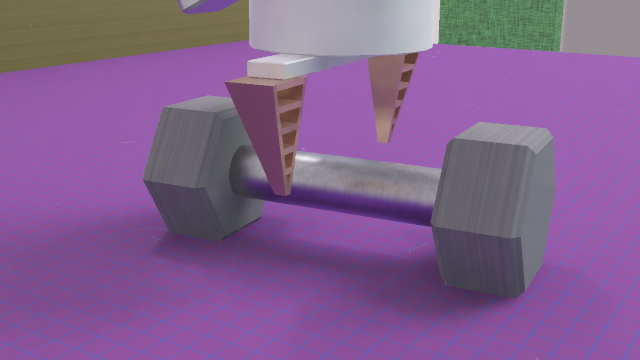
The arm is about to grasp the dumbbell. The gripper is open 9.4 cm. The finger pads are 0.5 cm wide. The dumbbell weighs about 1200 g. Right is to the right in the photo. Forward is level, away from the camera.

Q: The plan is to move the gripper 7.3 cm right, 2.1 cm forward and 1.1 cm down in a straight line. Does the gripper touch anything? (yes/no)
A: yes
